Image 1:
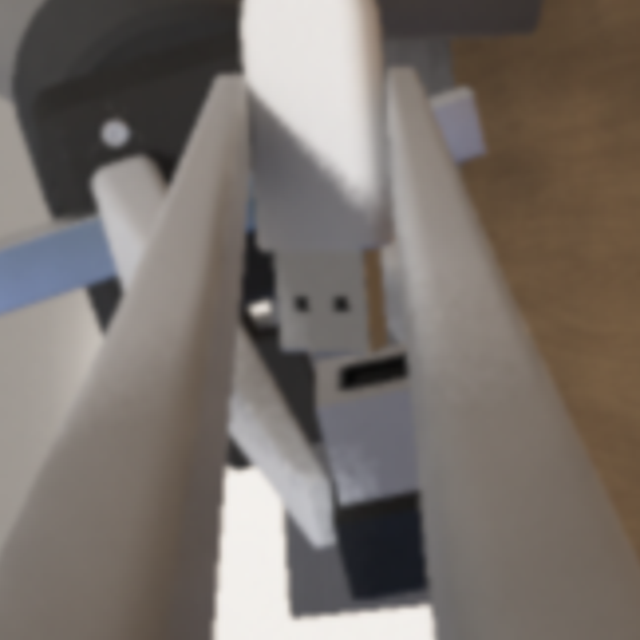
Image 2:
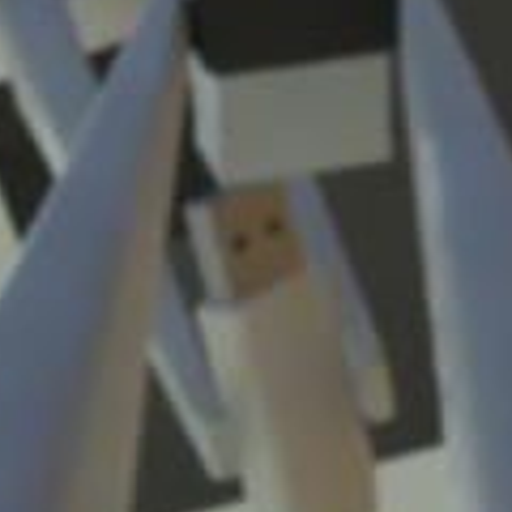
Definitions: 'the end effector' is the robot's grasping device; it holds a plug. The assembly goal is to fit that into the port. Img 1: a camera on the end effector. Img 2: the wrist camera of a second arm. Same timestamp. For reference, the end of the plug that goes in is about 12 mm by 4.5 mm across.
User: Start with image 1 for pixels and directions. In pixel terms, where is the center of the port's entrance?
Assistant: (395, 367)

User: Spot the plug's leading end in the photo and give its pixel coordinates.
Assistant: (334, 349)

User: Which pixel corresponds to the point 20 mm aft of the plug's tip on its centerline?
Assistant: (321, 177)

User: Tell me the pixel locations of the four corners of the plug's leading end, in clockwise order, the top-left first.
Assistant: (280, 351), (300, 344), (389, 347), (371, 355)

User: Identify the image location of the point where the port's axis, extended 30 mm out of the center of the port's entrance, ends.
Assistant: (337, 135)

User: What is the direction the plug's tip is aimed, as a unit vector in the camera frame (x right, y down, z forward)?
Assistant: [0.08, 1.00, -0.02]

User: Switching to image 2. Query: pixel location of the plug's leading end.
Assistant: (232, 189)

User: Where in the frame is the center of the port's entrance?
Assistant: (292, 151)

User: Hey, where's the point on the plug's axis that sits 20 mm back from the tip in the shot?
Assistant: (275, 347)

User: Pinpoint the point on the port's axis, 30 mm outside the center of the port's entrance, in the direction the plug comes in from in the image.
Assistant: (301, 375)

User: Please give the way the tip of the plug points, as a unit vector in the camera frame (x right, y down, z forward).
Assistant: [-0.25, -0.96, -0.11]

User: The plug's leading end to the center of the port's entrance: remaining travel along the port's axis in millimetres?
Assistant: 6.5 mm

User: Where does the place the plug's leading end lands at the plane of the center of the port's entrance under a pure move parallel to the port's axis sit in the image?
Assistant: (230, 139)

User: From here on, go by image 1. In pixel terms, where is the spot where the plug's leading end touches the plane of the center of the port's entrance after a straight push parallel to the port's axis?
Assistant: (347, 399)

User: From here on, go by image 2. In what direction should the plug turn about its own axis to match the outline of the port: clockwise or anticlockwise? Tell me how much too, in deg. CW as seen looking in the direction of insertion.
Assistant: 27.0° anticlockwise

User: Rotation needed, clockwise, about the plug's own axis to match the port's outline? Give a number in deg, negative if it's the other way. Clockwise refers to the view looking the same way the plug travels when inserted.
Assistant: -27.0

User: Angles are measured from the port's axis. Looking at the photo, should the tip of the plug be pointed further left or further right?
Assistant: It should be pointed further right.

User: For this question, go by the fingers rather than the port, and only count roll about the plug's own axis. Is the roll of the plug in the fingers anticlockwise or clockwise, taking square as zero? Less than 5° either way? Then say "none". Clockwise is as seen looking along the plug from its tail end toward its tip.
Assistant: Clockwise

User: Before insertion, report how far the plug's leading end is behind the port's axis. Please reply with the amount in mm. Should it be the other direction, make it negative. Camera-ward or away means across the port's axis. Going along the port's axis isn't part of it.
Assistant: 4.1

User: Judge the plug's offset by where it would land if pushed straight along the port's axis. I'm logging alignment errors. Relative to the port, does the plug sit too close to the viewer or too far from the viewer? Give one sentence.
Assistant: It sits too far from the viewer.

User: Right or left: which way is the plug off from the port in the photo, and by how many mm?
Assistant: Left, 7.1 mm

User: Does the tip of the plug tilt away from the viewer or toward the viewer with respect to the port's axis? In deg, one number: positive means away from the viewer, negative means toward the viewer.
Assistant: 13.2

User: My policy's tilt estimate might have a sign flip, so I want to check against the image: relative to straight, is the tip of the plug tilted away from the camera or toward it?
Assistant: The tip is tilted away from the camera.

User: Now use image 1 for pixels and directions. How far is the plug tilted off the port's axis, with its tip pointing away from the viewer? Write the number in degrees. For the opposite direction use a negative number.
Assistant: -14.8

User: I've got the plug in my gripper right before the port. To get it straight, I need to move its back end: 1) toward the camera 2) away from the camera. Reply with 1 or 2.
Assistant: 1
